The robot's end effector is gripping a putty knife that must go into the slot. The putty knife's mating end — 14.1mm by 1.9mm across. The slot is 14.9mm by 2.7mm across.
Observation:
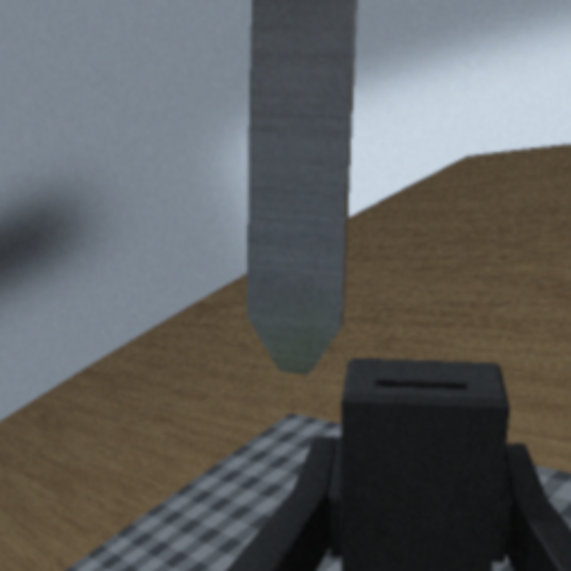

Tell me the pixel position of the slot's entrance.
(422, 384)

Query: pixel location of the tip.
(294, 372)

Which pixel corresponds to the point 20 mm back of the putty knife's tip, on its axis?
(297, 239)

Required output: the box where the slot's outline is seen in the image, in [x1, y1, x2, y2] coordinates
[375, 379, 468, 389]

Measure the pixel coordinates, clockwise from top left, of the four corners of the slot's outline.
(376, 379), (467, 382), (468, 389), (375, 385)

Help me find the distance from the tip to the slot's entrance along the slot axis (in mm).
6

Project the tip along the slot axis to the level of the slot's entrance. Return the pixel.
(295, 410)

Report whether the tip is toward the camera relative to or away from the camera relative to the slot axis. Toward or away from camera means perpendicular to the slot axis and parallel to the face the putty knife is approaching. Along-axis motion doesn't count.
Toward

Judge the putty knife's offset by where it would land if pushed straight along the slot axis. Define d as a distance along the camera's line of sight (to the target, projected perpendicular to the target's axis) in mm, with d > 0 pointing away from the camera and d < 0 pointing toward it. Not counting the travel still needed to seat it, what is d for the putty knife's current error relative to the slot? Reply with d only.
-10

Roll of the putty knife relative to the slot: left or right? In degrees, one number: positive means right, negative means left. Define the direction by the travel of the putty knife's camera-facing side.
-10.8

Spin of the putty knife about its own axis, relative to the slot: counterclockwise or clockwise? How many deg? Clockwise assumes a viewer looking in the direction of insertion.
10.8° clockwise

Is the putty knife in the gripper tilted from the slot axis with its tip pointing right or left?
Left

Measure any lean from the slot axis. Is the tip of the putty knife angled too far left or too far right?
Too far left

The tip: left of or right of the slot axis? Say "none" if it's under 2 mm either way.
Left

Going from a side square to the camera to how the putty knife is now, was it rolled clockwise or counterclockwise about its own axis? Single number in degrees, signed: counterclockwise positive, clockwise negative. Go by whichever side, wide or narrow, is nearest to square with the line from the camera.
-17.4
